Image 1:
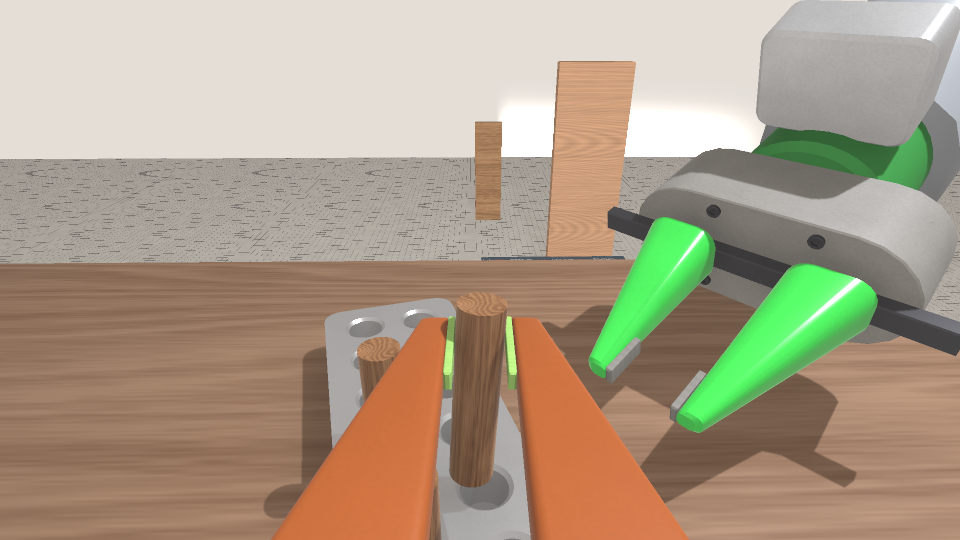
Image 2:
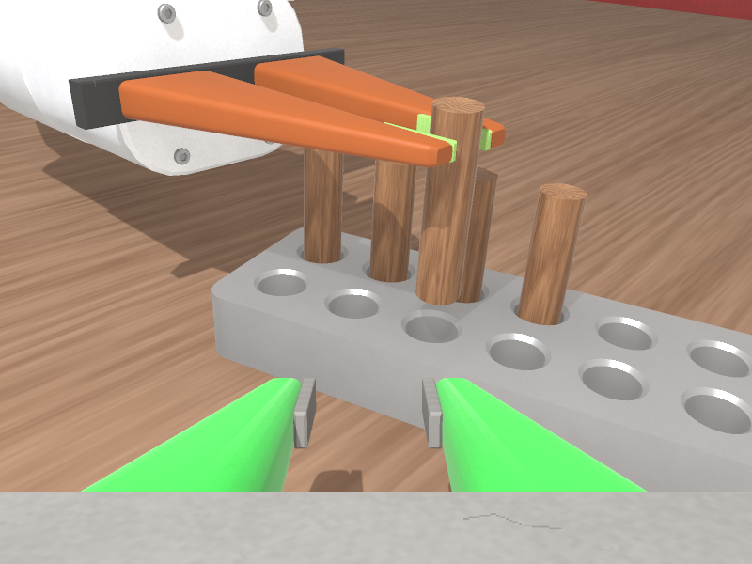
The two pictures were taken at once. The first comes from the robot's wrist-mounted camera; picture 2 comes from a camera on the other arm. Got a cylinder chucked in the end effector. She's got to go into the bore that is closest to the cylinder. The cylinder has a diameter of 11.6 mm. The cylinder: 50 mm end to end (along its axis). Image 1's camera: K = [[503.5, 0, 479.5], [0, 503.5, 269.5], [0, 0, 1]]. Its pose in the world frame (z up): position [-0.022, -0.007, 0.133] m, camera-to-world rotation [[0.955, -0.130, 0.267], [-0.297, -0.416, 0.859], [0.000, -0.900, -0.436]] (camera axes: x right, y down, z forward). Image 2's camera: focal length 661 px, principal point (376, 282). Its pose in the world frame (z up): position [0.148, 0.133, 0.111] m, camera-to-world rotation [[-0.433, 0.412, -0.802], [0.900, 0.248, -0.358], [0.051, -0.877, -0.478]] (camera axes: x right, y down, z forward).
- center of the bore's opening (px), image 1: (484, 485)
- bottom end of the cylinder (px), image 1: (471, 470)
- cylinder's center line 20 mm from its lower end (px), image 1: (475, 409)
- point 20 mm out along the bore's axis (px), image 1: (484, 429)
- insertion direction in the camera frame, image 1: [0.00, 0.90, 0.44]
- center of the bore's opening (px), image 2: (432, 325)
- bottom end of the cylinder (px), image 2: (437, 292)
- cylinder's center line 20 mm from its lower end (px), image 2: (445, 224)
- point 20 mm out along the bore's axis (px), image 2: (439, 257)
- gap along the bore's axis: 7.8 mm
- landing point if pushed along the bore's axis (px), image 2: (434, 318)
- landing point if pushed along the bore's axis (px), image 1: (471, 490)
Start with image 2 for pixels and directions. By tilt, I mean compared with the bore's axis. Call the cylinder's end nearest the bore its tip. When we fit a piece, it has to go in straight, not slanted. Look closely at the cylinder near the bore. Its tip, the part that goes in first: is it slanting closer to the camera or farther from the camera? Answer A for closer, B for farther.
B
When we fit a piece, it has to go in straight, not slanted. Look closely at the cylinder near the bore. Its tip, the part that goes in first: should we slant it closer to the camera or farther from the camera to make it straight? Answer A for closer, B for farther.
A
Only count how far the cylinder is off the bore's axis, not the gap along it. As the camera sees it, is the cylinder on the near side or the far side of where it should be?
the far side
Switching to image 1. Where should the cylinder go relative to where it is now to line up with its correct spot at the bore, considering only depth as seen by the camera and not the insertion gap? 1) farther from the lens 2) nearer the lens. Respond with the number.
1
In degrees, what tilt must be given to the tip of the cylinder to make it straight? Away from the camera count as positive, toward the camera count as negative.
+2°
